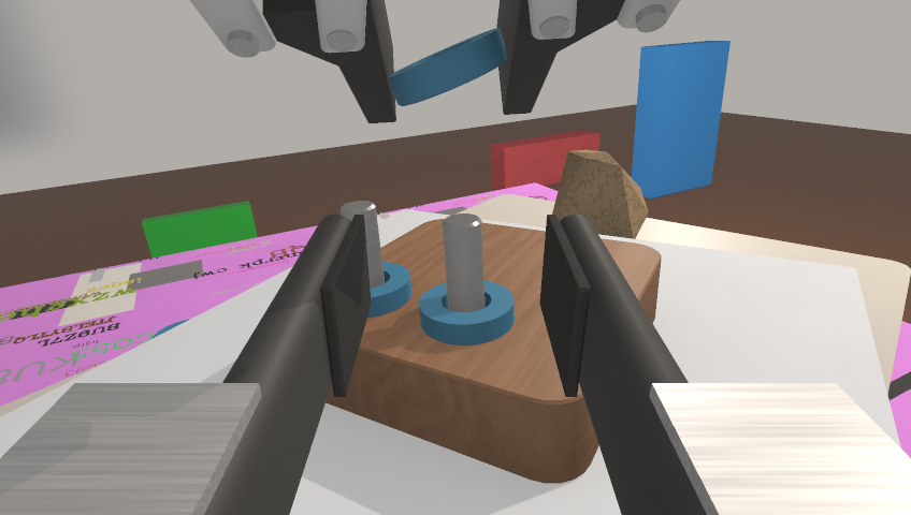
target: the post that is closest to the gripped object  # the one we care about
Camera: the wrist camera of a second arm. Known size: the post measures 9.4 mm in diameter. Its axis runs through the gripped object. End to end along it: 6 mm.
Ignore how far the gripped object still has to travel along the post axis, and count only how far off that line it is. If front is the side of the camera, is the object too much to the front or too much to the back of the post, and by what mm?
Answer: Too much to the front, 7.0 mm.
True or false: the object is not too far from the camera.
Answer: True
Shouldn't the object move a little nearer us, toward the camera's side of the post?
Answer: No
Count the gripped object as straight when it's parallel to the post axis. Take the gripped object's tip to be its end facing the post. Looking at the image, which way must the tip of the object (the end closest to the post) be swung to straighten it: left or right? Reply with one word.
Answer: left
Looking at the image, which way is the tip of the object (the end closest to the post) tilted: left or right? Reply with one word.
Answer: right
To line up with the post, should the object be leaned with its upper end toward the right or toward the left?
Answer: Its upper end should be leaned toward the right.
